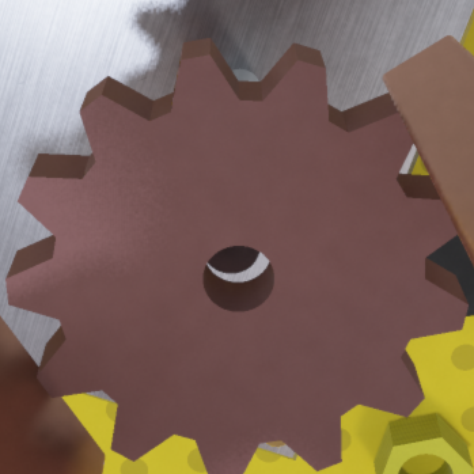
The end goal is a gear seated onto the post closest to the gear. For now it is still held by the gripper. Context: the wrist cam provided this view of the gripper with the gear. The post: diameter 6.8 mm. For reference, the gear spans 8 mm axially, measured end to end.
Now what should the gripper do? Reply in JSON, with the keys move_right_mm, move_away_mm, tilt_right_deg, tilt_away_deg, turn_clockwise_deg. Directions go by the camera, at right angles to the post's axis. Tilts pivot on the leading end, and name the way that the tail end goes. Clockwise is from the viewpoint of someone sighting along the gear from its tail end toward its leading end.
{"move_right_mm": -0.8, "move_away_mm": 0.7, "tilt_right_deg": -2, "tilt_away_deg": 1, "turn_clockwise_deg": 0}
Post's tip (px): (230, 246)
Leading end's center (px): (237, 250)
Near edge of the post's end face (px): (232, 219)
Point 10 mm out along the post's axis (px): (228, 285)
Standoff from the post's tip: 2.5 mm
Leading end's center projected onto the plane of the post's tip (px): (238, 241)
